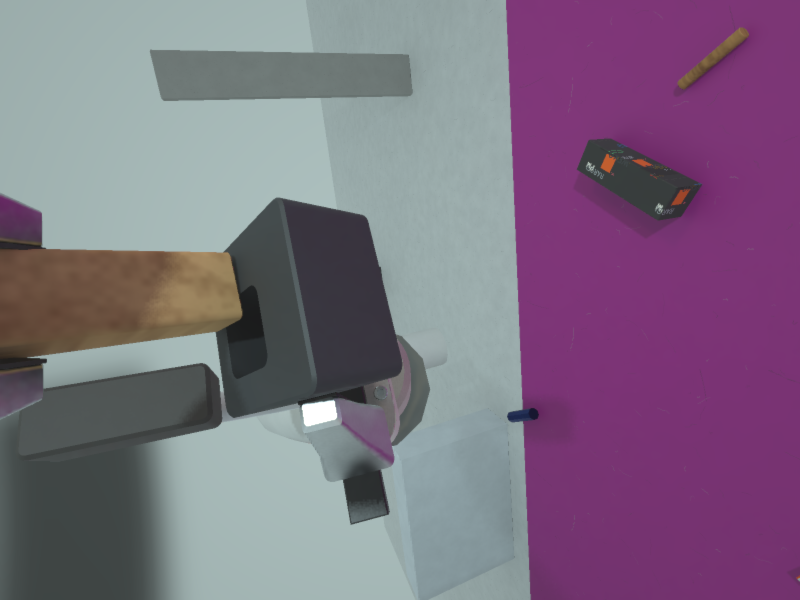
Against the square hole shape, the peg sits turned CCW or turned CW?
CW

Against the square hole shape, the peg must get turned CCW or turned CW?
CCW

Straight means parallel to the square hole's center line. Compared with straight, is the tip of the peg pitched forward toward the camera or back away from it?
The tip is pitched back away from the camera.

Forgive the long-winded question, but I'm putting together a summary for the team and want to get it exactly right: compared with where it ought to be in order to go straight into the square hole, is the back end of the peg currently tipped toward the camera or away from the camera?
Toward

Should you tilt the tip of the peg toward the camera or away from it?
toward

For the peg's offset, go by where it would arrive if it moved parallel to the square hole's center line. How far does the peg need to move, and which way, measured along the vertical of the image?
9.3 mm toward the bottom

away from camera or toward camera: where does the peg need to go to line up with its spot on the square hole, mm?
toward camera, 8.7 mm

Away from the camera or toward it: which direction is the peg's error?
Away from the camera.

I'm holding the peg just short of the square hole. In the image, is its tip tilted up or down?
Up

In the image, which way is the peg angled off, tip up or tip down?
Tip up

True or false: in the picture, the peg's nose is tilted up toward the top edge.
True
